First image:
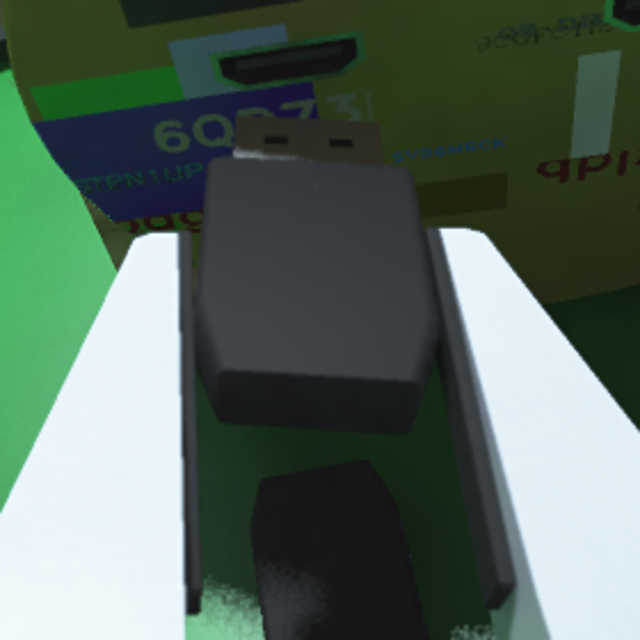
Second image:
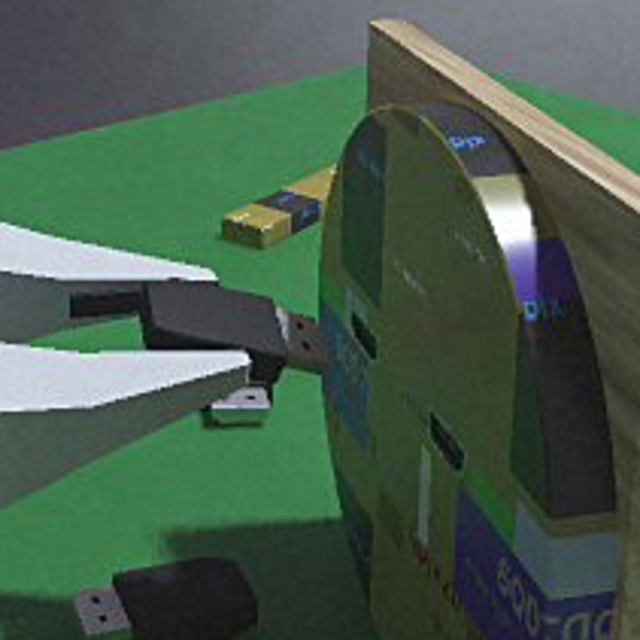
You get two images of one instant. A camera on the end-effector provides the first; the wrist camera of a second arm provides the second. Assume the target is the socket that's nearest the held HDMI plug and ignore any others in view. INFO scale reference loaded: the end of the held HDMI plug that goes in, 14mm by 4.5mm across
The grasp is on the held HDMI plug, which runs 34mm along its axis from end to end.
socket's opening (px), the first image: (289, 63)
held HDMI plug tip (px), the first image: (305, 136)
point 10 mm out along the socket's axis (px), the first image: (297, 137)
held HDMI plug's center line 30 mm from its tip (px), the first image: (314, 359)
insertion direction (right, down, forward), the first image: [-0.02, -0.73, 0.68]
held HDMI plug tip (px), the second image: (319, 349)
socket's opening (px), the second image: (364, 337)
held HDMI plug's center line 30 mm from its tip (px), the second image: (167, 318)
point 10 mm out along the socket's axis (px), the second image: (313, 342)
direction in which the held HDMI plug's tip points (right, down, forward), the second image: [0.94, 0.23, 0.24]
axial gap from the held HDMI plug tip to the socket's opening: 9 mm
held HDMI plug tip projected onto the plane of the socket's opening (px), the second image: (365, 344)
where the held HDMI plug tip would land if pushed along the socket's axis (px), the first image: (297, 69)

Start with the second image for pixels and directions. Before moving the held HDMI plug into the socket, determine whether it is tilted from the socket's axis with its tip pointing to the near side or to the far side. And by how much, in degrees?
far side, 6°

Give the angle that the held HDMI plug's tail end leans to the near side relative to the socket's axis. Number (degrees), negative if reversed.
6

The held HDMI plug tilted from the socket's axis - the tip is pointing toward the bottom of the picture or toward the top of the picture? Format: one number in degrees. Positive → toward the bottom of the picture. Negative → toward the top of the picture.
16

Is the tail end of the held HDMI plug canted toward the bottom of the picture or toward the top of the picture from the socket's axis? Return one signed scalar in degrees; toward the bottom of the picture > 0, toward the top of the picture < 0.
-16

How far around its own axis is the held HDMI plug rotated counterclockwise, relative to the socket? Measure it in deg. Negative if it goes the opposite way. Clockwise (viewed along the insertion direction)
-12

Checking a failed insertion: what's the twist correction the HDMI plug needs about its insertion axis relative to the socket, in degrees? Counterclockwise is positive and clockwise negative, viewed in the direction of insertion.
12°

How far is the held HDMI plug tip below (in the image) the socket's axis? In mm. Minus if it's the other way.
1

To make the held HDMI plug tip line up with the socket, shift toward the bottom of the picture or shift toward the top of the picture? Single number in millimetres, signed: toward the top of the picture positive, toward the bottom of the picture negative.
1
